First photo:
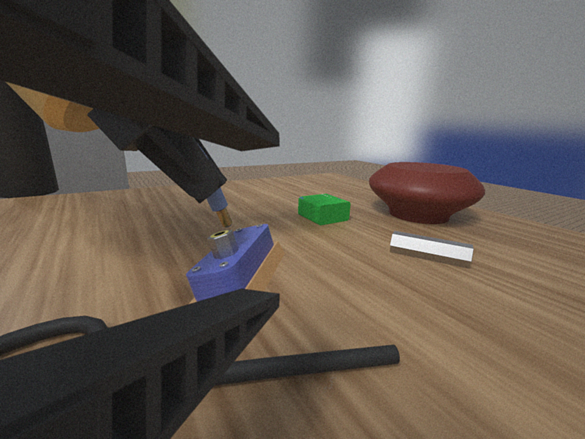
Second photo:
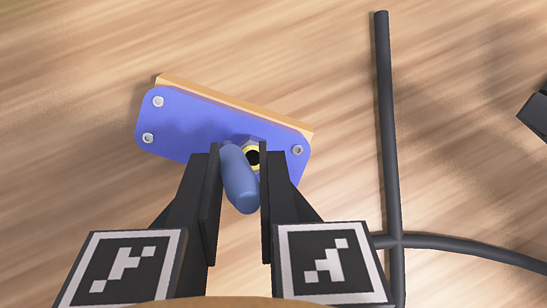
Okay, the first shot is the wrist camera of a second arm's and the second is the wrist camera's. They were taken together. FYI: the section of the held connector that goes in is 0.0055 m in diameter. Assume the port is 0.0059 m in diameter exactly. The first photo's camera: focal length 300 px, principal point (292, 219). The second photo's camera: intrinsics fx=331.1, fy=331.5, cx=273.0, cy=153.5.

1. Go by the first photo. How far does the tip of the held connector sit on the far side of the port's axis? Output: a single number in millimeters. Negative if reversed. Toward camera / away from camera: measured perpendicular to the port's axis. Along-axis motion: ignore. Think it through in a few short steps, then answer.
The first photo: tip at (228, 225), port at (219, 233)
The second photo: tip at (226, 147), port at (252, 157)
Let g be the gap along the axis, d the offset away from the first photo's camera, and s the offset to the right in the first photo
s ≈ 5.4 mm
In the first photo it looks 2.6 mm out along the axis: 0.98 g + 0.22 d = 2.6
In the second photo it looks -9.2 mm across the axis (right is positive): -0.97 d - 0.22 s = -9.2
Solving: g = 0.8 mm, d = 8.3 mm
=> +8.3
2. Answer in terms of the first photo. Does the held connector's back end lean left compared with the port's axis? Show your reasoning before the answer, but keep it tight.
Tip at (228, 225)
10 mm back along its center line: (220, 209)
If it were straight, that would be at (222, 207)
The difference has a component of 1.9 px left
At about 1.99 px/mm, that's 1.9 / 1.99 = 1.0 mm
Its back end leans asin(1.0 / 10) = 6° that way, so its tip points right
=> Yes
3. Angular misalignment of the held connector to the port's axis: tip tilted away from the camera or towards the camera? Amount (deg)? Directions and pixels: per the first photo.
11° away
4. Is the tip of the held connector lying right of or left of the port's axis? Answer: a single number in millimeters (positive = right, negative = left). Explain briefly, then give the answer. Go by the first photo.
Tip at (228, 225), port at (219, 233)
Gap along the axis ≈ 0.9 mm
Pushed straight in, it lands at (228, 227)
Its miss has a component of 10.8 px right
Scale that way ≈ 2.01 px/mm
Offset = 10.8 / 2.01 = 5.4 mm
=> +5.4
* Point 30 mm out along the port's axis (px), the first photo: (199, 175)
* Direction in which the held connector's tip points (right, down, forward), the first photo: [0.29, 0.85, 0.44]
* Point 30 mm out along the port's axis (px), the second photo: (251, 187)
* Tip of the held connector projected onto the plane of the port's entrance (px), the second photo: (226, 146)
